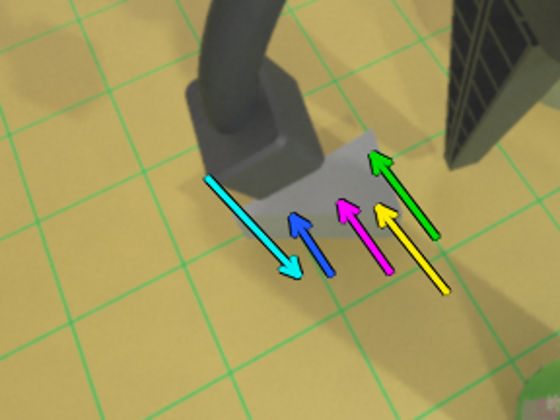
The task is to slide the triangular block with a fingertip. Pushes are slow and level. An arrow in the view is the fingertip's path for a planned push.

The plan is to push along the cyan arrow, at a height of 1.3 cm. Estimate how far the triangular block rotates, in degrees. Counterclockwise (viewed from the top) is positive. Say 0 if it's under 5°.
50
